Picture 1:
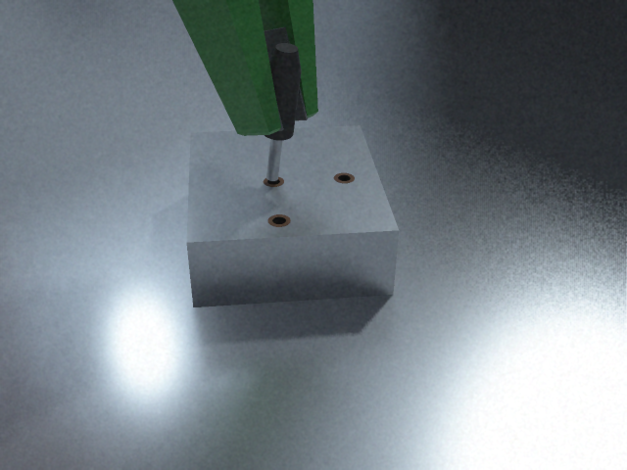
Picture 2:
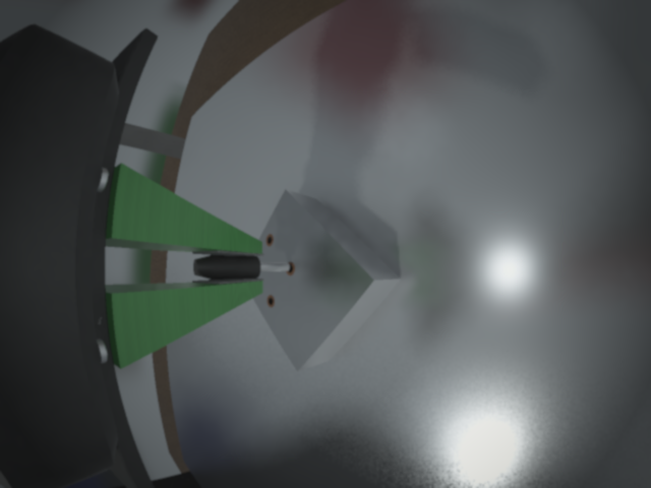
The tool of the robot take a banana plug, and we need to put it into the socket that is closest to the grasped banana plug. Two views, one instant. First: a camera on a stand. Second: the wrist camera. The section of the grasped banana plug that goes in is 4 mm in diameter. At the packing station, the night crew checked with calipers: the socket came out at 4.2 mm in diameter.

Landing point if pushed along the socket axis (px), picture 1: (272, 182)
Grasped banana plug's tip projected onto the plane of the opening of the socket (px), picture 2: (290, 267)
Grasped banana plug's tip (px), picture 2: (288, 267)
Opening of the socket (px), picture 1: (273, 181)

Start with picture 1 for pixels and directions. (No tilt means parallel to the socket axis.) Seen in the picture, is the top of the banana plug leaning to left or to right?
right

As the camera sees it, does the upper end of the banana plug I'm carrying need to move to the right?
No
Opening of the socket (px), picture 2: (290, 268)
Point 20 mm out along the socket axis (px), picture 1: (272, 127)
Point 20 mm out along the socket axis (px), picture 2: (257, 267)
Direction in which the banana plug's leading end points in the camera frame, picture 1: [-0.13, 0.79, 0.60]
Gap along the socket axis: 1.3 mm
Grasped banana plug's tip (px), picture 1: (272, 179)
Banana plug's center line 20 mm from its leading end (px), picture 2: (251, 267)
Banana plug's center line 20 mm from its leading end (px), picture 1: (278, 126)

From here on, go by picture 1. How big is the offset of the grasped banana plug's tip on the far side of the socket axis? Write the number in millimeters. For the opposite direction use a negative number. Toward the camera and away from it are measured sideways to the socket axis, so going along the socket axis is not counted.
-0.7

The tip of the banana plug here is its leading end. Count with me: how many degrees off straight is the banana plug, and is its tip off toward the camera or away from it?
3 degrees, away from the camera.

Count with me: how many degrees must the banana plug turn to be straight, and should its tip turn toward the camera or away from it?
3 degrees, toward the camera.

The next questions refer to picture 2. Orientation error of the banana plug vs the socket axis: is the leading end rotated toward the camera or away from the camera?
Toward

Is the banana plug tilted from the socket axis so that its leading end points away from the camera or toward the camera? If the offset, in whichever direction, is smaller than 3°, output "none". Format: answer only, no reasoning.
Toward
